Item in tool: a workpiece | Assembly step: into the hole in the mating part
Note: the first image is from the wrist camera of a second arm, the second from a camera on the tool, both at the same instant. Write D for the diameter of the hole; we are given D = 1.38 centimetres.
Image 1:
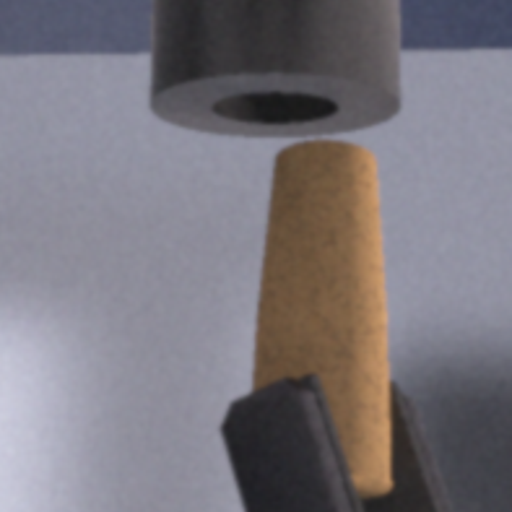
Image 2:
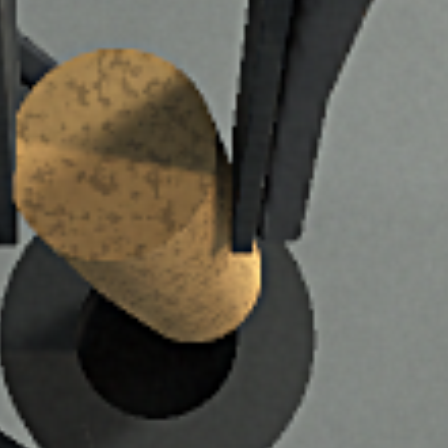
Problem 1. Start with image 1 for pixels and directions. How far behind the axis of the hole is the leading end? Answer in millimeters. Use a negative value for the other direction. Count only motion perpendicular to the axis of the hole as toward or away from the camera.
0.3
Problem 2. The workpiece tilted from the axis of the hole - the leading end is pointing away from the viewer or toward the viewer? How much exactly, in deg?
Away, 12 degrees
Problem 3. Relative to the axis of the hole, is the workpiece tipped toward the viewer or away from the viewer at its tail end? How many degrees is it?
Toward, 12 degrees
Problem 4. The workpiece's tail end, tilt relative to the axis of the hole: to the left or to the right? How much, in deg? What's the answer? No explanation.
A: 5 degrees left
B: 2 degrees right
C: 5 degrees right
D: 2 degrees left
D
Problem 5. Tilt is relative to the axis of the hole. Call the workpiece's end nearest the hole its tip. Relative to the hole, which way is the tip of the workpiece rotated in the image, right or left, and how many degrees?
Right, 2 degrees
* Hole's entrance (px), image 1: (275, 108)
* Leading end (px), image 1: (325, 161)
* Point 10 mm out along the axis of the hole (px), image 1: (275, 200)
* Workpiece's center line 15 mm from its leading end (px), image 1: (322, 295)
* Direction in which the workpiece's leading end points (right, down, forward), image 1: [0.04, -0.92, 0.39]
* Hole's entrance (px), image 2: (156, 337)
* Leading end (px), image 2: (195, 276)
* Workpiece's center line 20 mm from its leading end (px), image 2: (150, 212)
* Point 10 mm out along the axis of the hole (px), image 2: (159, 323)
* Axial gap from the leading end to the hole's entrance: 5.7 mm
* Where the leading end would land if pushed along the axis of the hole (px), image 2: (192, 286)
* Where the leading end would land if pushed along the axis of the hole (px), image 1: (324, 109)
